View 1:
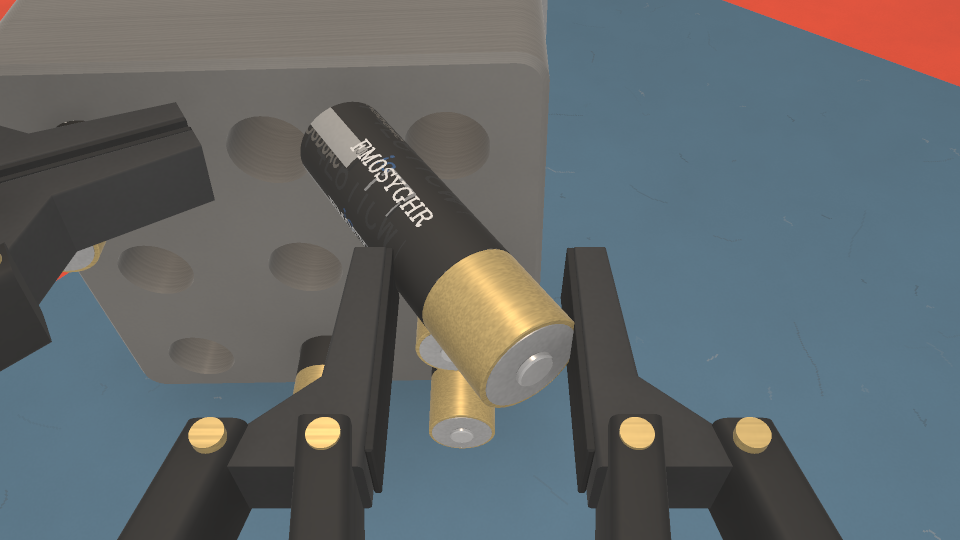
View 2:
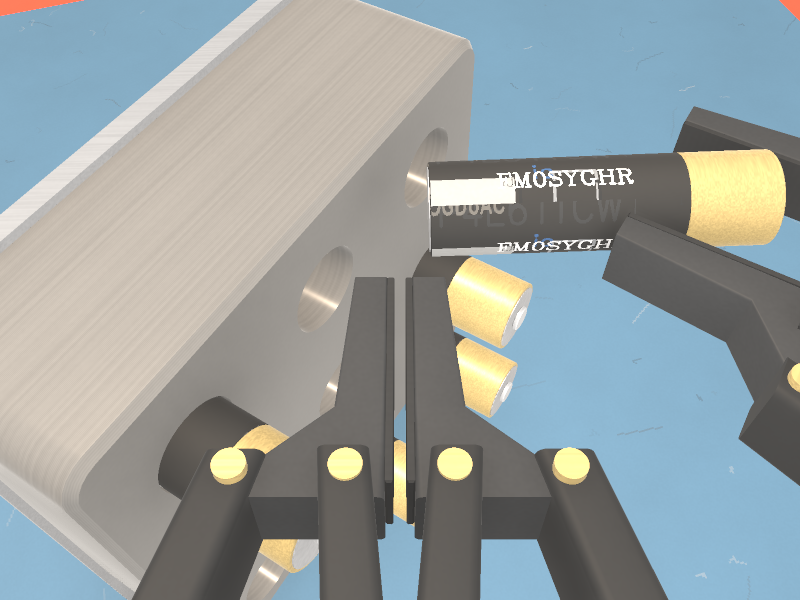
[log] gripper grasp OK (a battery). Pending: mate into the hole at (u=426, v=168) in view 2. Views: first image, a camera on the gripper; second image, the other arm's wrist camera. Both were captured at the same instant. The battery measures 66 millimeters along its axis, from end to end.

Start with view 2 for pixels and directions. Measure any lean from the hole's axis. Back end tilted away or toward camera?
away
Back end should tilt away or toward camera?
toward
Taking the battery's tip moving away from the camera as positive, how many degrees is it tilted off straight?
-21.6°
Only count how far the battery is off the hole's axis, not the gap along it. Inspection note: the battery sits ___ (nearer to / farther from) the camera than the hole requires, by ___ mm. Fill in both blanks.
Nearer to, 21.8 mm
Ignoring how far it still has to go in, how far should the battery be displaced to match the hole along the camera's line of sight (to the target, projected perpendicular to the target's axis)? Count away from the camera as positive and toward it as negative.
+21.8 mm
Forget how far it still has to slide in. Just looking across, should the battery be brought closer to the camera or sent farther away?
farther away
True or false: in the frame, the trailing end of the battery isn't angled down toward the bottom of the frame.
True
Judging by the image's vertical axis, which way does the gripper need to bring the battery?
Up
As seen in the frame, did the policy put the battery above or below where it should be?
Below
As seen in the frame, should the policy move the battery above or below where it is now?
Above
